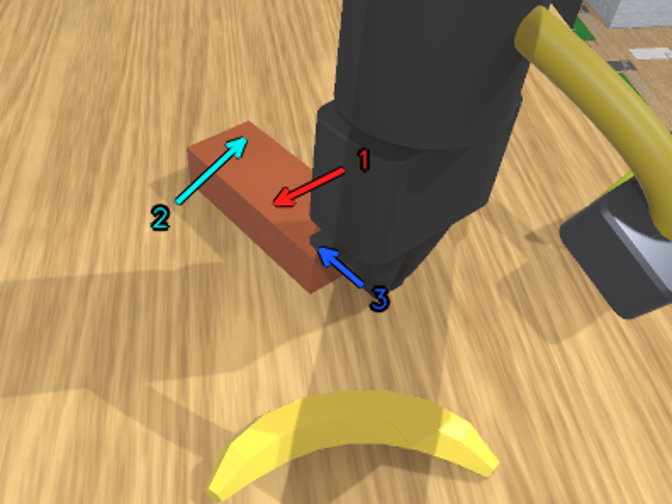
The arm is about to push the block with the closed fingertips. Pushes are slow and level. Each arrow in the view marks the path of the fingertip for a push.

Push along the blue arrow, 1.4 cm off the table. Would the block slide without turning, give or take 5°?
Yes
